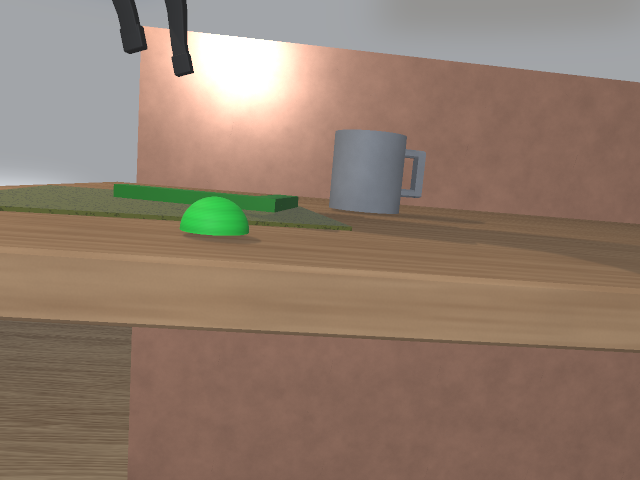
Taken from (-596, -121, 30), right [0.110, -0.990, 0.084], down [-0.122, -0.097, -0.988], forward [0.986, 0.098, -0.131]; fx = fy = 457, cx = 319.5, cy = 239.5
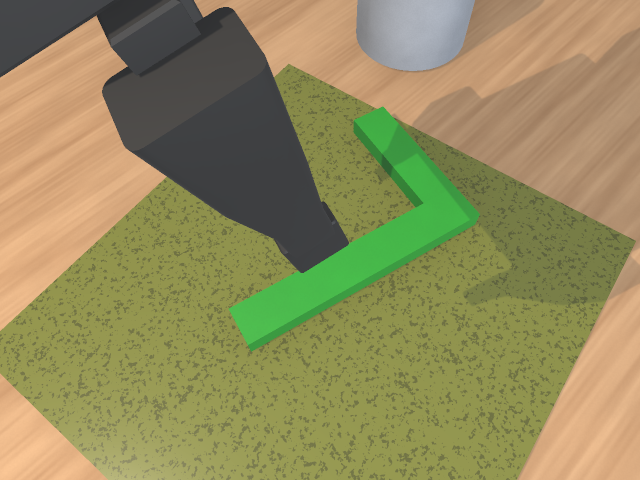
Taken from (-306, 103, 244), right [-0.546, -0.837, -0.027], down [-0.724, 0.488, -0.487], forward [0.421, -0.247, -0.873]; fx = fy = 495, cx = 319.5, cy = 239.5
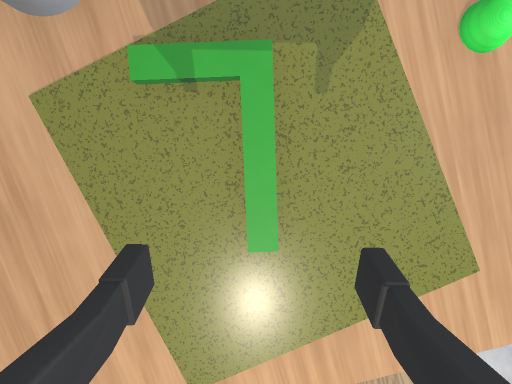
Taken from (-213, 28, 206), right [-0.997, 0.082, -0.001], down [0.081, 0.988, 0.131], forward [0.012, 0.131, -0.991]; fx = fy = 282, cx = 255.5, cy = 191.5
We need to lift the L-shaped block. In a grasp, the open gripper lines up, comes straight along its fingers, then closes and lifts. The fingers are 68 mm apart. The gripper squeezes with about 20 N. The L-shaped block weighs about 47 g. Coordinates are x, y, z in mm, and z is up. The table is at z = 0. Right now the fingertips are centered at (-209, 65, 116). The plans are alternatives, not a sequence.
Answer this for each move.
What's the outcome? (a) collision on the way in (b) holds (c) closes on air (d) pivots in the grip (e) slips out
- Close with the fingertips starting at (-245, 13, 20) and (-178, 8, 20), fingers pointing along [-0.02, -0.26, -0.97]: c
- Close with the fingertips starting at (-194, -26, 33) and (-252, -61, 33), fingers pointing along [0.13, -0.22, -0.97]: c
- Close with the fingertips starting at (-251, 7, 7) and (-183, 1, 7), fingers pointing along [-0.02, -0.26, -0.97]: b
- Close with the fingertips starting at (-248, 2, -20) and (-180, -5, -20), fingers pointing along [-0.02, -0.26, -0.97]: a
